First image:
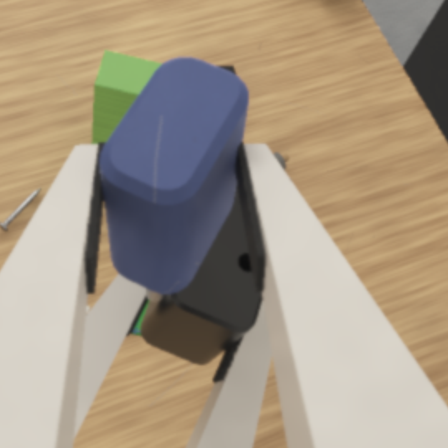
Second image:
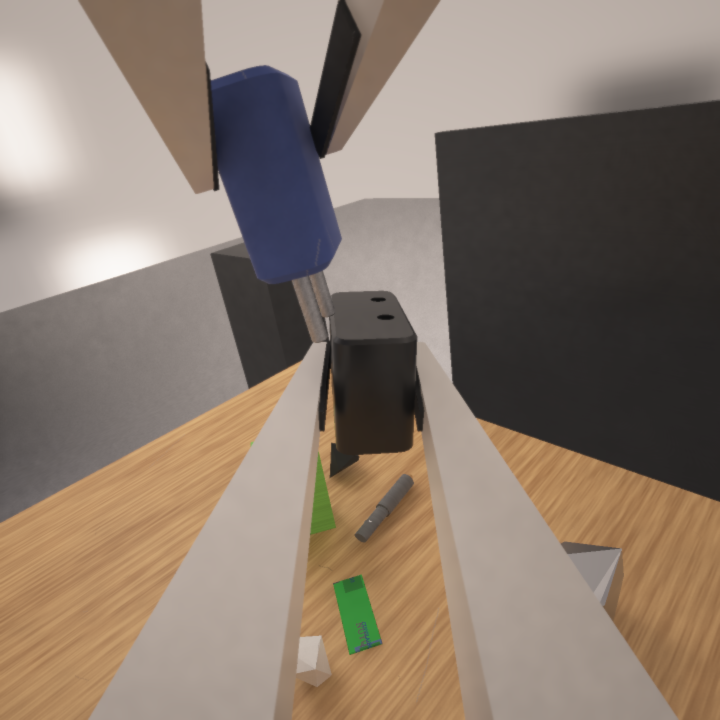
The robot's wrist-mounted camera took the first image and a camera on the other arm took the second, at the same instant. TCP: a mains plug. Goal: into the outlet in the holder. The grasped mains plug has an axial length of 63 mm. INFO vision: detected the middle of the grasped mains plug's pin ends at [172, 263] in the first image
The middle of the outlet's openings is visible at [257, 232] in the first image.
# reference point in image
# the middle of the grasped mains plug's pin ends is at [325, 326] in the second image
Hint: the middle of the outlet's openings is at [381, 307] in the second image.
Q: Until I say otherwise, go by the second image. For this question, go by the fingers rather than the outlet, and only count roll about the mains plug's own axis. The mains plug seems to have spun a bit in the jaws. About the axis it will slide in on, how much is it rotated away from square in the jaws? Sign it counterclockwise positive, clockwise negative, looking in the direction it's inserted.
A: -28.4°

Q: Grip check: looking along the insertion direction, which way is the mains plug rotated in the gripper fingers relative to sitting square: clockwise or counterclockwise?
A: Clockwise

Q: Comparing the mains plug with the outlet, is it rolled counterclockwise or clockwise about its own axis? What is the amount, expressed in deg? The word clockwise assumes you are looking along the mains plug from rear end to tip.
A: Clockwise, 8.8°

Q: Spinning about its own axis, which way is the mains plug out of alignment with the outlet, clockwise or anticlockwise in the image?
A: It's out clockwise.

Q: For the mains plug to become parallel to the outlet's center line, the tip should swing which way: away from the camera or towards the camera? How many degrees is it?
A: Towards, 0.9°

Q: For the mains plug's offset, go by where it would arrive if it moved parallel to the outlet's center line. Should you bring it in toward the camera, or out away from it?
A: Out away from it

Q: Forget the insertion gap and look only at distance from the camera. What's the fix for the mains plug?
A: Move it away from the camera.

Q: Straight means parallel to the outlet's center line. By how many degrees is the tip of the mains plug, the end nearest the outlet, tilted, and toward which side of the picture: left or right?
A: 14.5° to the right
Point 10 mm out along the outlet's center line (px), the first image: [270, 217]
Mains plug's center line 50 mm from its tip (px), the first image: [175, 158]
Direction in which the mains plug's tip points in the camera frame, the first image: [-0.03, 0.53, 0.85]
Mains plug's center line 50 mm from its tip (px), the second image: [265, 141]
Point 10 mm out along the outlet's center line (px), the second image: [382, 277]
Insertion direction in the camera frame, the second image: [0.01, 0.92, 0.40]
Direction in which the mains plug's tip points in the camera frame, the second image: [0.26, 0.88, 0.40]
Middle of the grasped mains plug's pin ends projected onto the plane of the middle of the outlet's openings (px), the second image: [325, 329]
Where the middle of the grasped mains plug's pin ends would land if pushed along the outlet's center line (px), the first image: [171, 264]

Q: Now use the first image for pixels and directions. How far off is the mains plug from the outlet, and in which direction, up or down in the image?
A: 11.7 mm down
